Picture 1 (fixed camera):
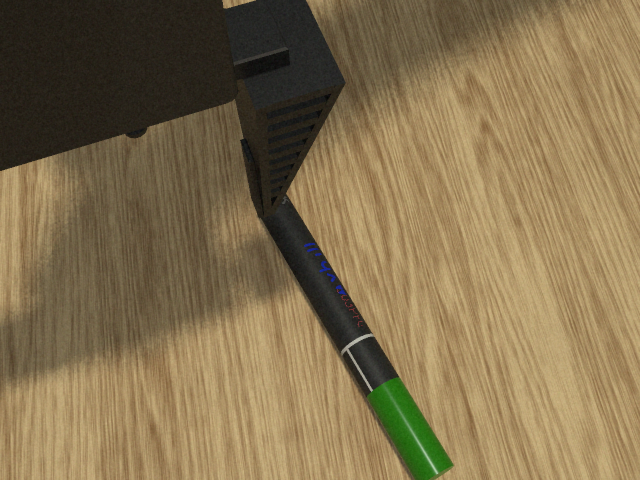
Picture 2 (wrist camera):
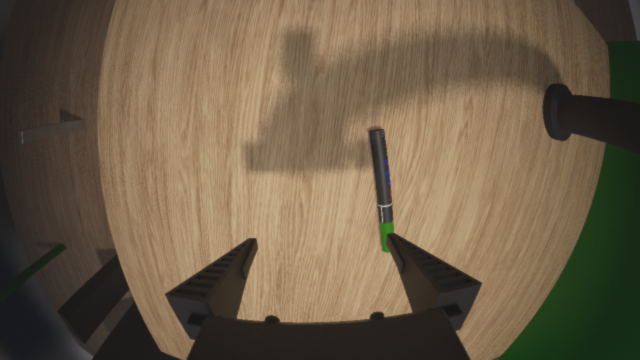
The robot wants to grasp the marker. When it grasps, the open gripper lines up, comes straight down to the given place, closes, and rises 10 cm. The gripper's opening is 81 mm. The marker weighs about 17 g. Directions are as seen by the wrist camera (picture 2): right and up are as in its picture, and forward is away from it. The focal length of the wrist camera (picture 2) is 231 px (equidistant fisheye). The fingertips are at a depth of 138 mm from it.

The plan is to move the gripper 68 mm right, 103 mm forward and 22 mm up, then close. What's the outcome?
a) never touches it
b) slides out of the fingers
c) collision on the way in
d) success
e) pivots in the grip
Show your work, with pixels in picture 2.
Open fingertips: (347, 196) and (418, 193)
Their height above the table: 7 mm
Way in: clear.
The fingers overlap it by 9 mm from their tips.
Width at the pads: 16 mm
Once gripped, the pads press on it about 10° from head-on.
Weight: about 17 g
Center of mass: (384, 195), 1 mm horizontally from the middle of where it's gripped
The pads can hold that.
Answer: d

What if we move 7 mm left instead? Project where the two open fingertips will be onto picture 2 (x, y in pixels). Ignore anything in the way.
(247, 242) and (375, 239)
